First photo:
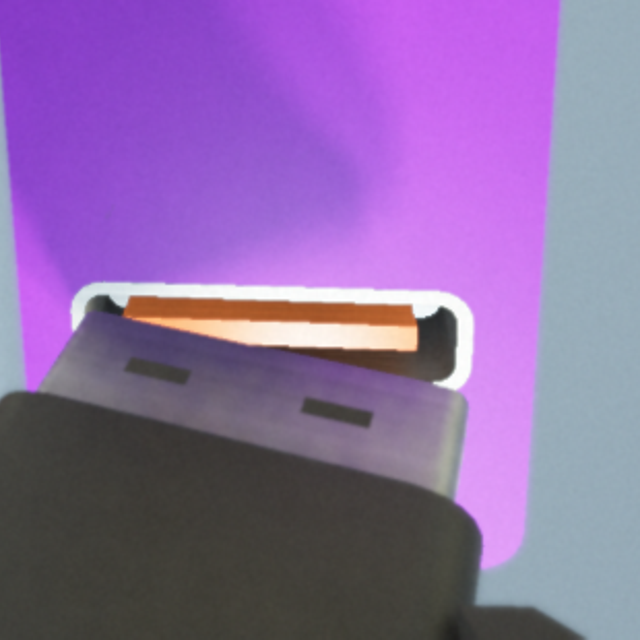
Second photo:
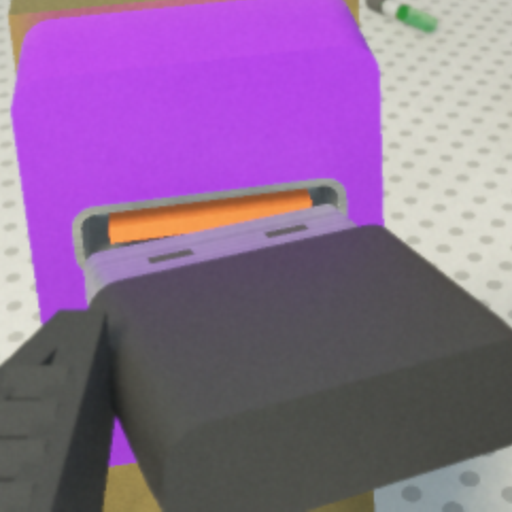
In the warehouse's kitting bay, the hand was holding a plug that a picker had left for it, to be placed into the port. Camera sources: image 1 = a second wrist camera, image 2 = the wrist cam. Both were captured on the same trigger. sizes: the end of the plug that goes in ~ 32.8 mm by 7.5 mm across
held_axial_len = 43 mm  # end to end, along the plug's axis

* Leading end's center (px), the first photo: (263, 379)
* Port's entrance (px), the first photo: (266, 337)
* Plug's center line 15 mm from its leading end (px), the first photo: (208, 518)
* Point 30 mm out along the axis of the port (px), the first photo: (251, 579)
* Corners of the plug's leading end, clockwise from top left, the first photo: (81, 305), (471, 389), (463, 460), (88, 371)
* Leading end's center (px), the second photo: (217, 255)
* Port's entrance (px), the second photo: (212, 226)
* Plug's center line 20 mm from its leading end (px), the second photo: (275, 325)
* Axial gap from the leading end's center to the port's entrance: 6.7 mm
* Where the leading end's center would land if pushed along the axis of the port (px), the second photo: (212, 225)
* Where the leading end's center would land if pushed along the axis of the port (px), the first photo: (266, 338)
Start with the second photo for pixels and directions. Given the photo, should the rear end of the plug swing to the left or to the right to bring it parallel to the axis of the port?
Left
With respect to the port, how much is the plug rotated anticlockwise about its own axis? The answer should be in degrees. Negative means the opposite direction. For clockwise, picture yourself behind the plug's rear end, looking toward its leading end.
-2
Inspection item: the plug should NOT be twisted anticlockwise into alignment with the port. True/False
False
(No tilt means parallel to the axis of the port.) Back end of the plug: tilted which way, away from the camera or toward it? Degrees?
Toward the camera, 10°
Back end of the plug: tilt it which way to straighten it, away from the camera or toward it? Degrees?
Away from the camera, 10°
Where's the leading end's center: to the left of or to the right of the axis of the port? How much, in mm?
0.0 mm
